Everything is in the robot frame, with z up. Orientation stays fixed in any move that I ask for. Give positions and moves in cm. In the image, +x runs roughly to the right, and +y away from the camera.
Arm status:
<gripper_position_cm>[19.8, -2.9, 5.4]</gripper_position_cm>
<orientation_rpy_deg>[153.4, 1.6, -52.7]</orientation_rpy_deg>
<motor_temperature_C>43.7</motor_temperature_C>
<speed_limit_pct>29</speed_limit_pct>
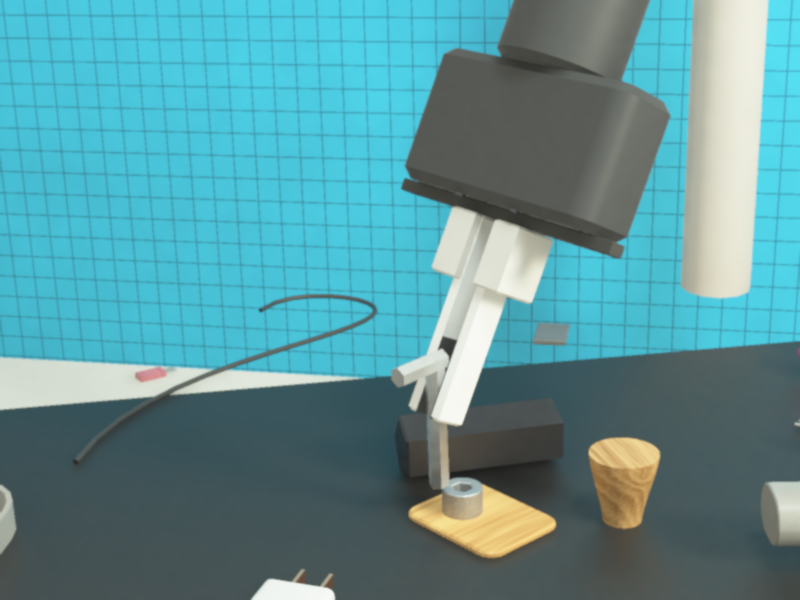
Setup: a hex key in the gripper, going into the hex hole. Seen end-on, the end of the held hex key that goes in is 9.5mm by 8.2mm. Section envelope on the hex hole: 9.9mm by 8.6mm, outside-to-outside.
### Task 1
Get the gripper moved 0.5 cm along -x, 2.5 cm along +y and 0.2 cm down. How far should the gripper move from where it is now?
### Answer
[-0.5, 2.5, -0.2]
